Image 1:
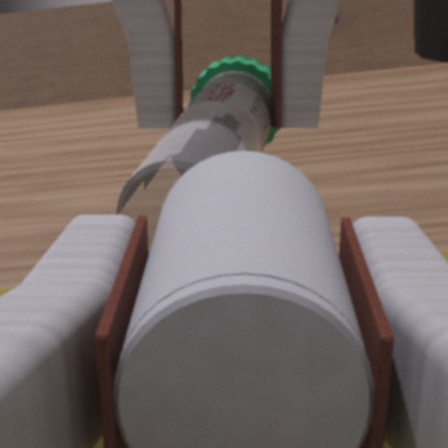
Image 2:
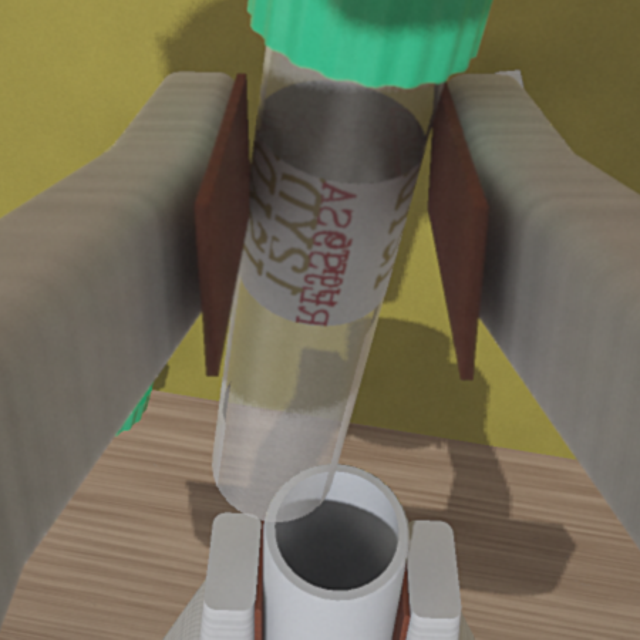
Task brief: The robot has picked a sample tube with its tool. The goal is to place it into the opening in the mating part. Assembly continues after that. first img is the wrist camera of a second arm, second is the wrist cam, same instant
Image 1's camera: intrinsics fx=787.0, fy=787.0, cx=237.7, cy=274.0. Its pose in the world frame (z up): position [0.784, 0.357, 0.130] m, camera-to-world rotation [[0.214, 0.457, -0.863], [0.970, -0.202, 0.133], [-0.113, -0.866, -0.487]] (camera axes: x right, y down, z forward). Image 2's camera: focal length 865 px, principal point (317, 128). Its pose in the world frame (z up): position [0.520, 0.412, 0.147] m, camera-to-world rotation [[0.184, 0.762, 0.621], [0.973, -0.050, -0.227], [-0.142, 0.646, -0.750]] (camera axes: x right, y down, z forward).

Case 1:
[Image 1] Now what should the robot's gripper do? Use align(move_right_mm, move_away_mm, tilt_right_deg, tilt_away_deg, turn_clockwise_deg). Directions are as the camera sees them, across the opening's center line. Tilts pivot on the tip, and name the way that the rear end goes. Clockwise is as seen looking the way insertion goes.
align(11.5, -4.6, -6, 1, 0)
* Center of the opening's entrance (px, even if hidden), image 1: (243, 232)
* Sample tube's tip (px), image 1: (175, 221)
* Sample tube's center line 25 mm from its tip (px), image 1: (198, 179)
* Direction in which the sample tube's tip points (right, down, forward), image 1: [-0.11, 0.41, -0.91]
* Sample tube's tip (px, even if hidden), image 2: (273, 466)
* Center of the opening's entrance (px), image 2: (336, 527)
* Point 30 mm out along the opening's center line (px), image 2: (346, 427)
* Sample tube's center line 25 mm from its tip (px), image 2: (291, 376)
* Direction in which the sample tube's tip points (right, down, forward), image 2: [-0.15, 0.80, 0.58]
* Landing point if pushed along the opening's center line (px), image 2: (272, 509)
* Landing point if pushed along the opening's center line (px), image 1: (168, 250)
